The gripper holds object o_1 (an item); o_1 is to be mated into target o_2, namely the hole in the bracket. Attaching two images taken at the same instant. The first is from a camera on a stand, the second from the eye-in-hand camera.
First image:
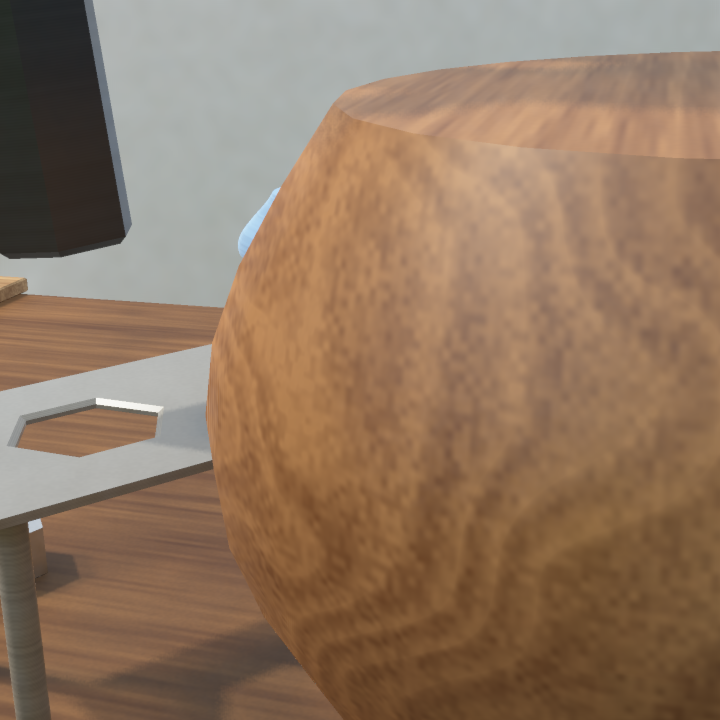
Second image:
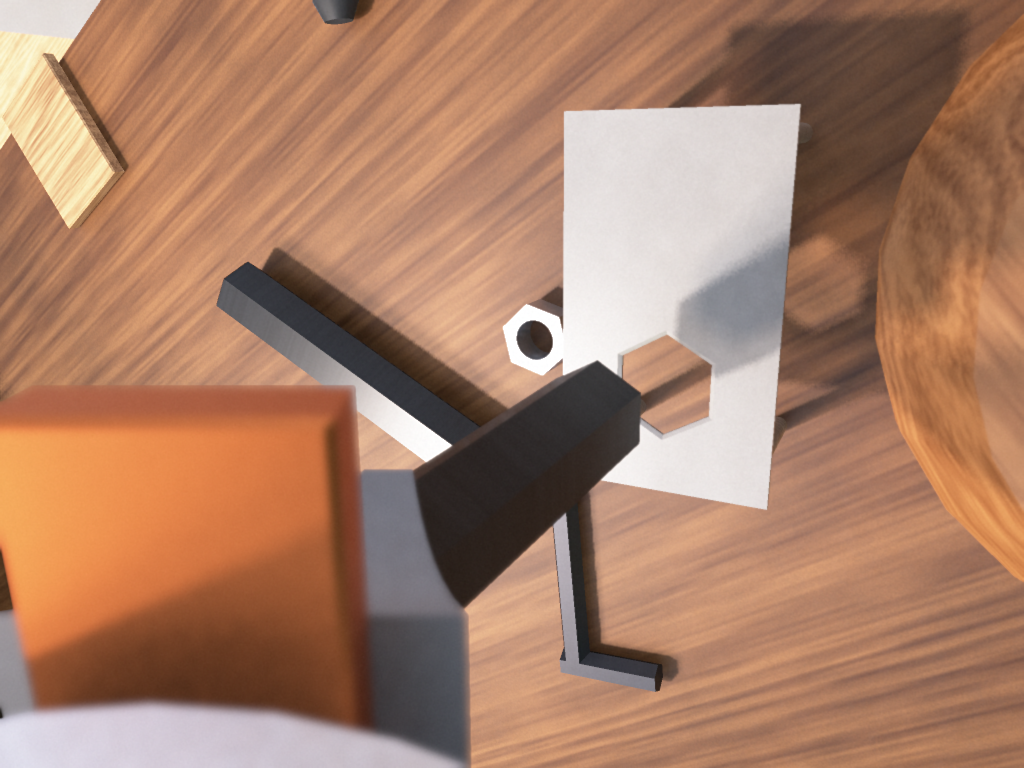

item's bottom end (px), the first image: (69, 245)
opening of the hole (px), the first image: (88, 425)
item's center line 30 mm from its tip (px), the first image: (32, 53)
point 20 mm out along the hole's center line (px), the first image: (76, 306)
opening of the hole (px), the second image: (664, 386)
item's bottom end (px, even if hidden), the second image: (599, 408)
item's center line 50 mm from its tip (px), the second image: (467, 511)
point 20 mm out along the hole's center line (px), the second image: (637, 410)
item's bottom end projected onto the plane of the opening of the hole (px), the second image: (641, 374)
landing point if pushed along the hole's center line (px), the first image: (86, 413)
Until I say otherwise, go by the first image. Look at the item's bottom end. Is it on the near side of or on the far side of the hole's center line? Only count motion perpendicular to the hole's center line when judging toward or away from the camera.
far side
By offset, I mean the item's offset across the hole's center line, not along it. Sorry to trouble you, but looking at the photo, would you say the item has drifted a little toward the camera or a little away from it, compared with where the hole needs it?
away
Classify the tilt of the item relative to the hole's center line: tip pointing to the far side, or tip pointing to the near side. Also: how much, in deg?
near side, 3 degrees
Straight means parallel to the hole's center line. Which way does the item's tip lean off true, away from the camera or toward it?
Toward
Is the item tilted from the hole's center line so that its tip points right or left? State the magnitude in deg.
right, 5 degrees
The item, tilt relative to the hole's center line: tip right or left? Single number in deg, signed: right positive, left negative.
5
